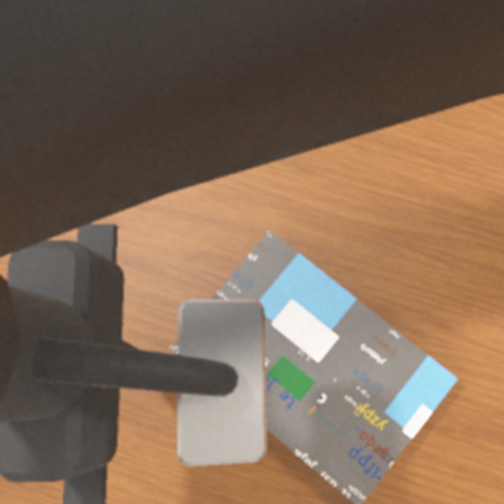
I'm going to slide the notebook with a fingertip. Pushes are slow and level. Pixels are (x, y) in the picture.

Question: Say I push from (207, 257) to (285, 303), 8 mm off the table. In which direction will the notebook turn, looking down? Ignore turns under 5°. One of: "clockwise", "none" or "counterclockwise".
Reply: clockwise
